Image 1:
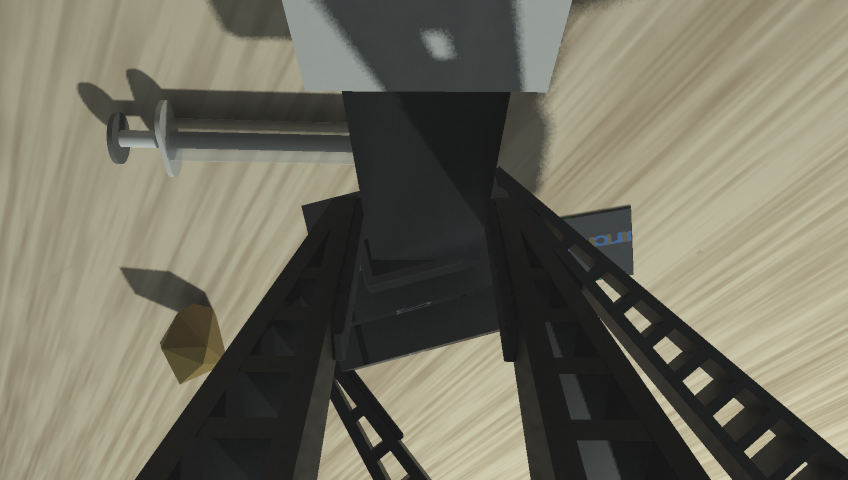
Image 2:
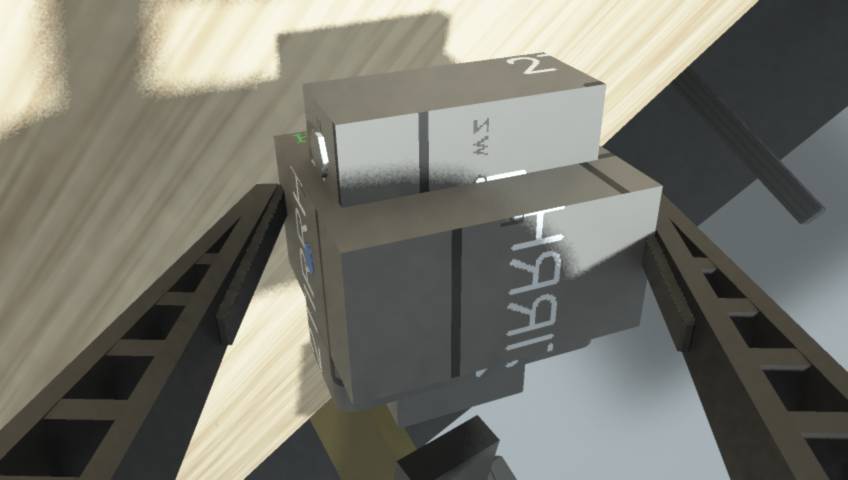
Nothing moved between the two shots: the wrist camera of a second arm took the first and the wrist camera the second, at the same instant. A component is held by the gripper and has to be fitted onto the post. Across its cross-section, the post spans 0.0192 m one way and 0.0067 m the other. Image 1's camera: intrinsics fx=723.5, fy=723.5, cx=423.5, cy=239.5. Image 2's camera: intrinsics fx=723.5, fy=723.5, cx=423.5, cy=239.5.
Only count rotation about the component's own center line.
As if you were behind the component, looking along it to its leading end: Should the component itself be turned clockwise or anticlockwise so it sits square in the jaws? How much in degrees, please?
clockwise, 23.8°
